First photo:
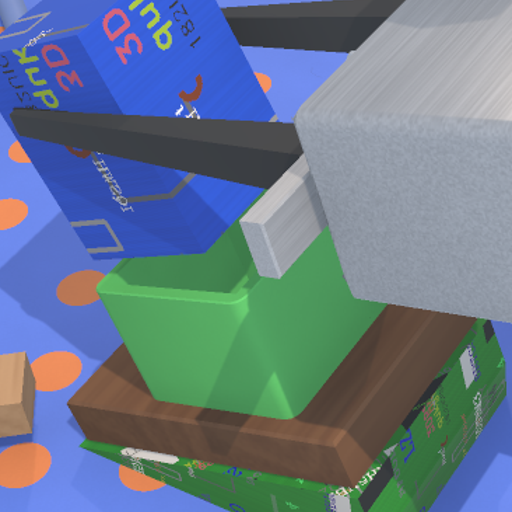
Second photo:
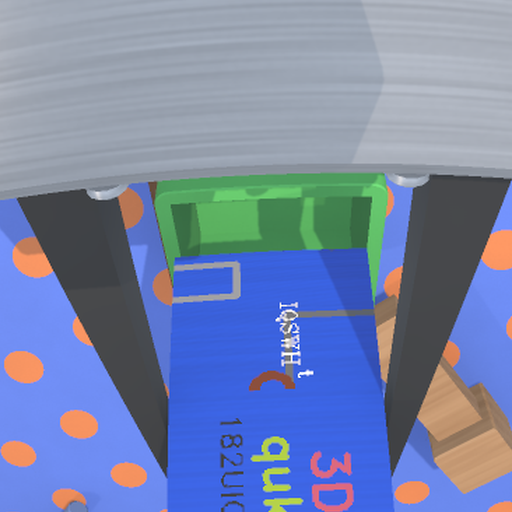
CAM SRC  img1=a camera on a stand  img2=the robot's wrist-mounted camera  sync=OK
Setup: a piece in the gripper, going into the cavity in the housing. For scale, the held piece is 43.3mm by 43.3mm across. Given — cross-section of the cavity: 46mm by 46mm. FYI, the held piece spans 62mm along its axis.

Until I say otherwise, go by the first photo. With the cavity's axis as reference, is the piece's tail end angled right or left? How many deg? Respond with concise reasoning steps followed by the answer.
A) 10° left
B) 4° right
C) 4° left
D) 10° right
Leading end at (194, 207)
50 mm back along its center line: (100, 44)
If it were straight, that would be at (115, 41)
The difference has a component of 15.6 px left
At about 4.04 px/mm, that's 15.6 / 4.04 = 3.9 mm
Its tail end leans asin(3.9 / 50) = 4° that way, so its leading end points right
Answer: C

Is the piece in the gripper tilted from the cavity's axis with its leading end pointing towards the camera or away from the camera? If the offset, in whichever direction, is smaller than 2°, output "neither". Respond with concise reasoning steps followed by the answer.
If it were straight, the piece would be seen about 64° from end-on
It's seen about 69° from end-on
Its tail end leans 69 - 64 = 5° away from the camera, so its leading end points towards the camera
Answer: Towards

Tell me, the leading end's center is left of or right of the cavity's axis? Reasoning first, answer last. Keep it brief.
Leading end at (194, 207), cavity at (219, 235)
Gap along the axis ≈ 8.6 mm
Pushed straight in, it lands at (207, 233)
Its miss has a component of 10.5 px left
Scale that way ≈ 3.74 px/mm
Offset = 10.5 / 3.74 = 2.8 mm
Answer: Left

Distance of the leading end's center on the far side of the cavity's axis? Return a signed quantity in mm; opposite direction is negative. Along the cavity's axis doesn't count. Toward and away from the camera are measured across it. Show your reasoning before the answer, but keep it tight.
The first photo: leading end at (194, 207), cavity at (219, 235)
The second photo: leading end at (273, 302), cavity at (274, 265)
Let g be the gap along the axis, d the offset away from the first photo's camera, and s the offset to the right in the first photo
s ≈ -2.8 mm
In the first photo it looks 9.4 mm out along the axis: 0.89 g + 0.45 d = 9.4
In the second photo it looks -0.3 mm across the axis (right is positive): -0.63 d - 0.77 s = -0.3
Solving: g = 8.6 mm, d = 3.9 mm
Answer: 3.9
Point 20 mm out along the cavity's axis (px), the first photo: (190, 172)
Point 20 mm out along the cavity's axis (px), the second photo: (275, 327)
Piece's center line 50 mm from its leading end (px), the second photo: (281, 492)
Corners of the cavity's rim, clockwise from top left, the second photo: (170, 204), (372, 196), (359, 317), (195, 324)
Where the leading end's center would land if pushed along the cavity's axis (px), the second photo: (273, 277)
